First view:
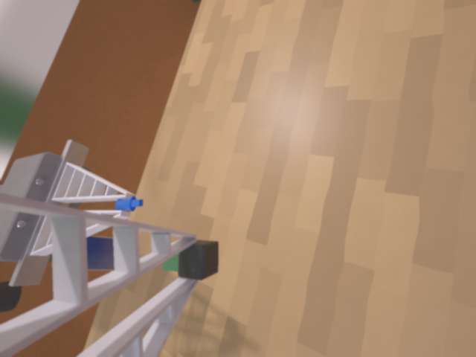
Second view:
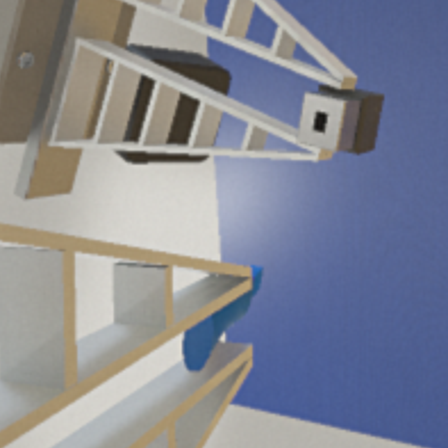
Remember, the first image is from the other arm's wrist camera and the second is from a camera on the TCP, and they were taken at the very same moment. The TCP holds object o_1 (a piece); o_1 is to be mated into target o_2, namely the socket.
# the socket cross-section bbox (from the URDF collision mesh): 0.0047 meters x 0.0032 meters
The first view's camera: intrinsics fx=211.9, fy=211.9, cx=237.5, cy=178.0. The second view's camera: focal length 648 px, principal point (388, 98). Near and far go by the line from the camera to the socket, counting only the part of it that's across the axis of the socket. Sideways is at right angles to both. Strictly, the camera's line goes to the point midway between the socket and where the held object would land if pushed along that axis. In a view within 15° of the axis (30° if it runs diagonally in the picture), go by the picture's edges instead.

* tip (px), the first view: (141, 202)
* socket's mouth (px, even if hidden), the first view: (169, 254)
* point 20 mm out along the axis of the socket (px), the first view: (141, 251)
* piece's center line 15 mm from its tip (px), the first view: (129, 204)
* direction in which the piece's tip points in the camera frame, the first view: [0.79, -0.13, -0.60]
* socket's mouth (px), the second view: (320, 122)
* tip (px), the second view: (255, 276)
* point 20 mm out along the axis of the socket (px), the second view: (281, 127)
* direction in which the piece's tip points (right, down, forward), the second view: [0.07, -0.02, 1.00]
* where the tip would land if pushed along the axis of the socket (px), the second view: (313, 242)
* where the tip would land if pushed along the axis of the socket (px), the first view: (176, 201)
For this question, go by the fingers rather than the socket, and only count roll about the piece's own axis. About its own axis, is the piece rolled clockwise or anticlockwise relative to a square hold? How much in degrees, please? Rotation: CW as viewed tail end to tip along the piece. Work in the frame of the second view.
Hard to tell from this view: somewhere between 37° clockwise and 5° clockwise. A closer look or another angle would help.
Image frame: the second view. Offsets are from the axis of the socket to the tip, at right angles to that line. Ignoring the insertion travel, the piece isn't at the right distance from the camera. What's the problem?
It's too far from the camera.
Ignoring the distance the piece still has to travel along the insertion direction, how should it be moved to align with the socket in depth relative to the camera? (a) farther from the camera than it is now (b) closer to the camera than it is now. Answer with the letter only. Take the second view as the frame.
b
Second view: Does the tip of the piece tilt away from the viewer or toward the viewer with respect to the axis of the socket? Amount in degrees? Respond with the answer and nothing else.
12° away
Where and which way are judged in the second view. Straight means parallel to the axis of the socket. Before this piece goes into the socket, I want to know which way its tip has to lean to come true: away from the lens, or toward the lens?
Toward the lens
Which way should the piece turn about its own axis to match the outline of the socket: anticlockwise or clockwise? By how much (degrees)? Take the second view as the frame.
Can't tell exactly from this view: probably between 14° clockwise and 17° anticlockwise. A closer look or another angle would help.
